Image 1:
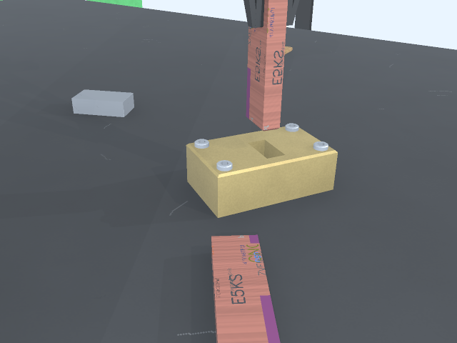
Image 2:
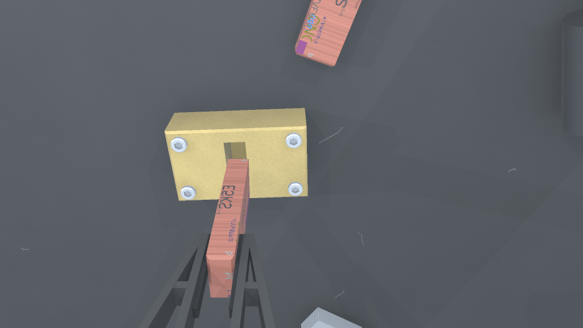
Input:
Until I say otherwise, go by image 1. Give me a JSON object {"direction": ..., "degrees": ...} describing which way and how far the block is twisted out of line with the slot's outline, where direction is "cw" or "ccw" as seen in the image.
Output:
{"direction": "cw", "degrees": 3}
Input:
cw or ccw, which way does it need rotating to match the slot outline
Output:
ccw
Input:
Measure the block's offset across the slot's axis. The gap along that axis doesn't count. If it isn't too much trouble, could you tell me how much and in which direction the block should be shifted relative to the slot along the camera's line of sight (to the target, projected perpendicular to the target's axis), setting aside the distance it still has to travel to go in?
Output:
1 mm away from the camera
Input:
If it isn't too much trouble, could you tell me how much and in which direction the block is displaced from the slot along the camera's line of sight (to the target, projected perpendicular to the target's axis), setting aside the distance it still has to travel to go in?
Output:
1 mm toward the camera
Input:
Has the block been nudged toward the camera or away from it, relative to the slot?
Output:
Toward it
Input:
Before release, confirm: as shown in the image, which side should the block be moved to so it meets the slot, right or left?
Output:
Right
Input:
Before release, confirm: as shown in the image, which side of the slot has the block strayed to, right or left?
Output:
Left
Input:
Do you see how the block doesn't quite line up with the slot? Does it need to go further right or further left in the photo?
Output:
It needs to go further right.
